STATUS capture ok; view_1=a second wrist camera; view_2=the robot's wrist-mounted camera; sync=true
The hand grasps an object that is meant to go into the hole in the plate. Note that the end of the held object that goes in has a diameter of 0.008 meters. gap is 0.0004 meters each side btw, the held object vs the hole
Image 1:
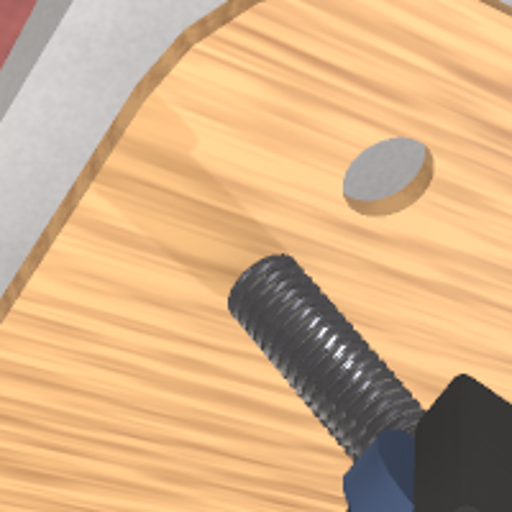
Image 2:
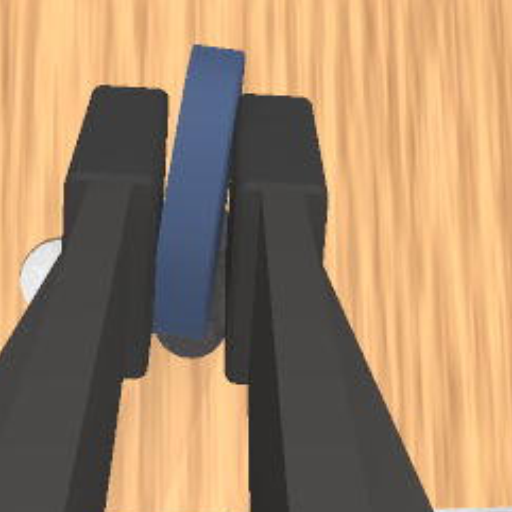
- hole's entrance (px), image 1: [388, 177]
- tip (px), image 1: [261, 284]
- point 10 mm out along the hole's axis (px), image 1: [427, 249]
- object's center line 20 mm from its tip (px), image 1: [388, 435]
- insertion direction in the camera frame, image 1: [-0.36, -0.74, 0.57]
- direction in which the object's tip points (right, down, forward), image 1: [-0.59, -0.72, 0.37]
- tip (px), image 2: [191, 325]
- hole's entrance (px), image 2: [60, 277]
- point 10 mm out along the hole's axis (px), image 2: [61, 265]
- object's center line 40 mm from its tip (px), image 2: [202, 145]
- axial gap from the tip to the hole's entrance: 1.2 mm
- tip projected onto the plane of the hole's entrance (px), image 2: [190, 326]
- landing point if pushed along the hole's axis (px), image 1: [257, 276]
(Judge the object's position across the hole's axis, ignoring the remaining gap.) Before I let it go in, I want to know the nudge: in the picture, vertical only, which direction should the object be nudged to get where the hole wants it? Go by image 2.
Up
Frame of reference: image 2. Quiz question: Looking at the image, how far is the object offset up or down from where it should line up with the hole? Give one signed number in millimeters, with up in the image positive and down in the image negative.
-5.2 mm
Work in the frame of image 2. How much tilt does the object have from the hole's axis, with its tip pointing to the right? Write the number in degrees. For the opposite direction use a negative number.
+4
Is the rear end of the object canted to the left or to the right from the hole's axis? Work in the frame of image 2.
left
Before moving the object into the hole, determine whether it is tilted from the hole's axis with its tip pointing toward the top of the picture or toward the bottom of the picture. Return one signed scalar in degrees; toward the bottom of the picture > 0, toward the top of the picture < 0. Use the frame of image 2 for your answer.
+18
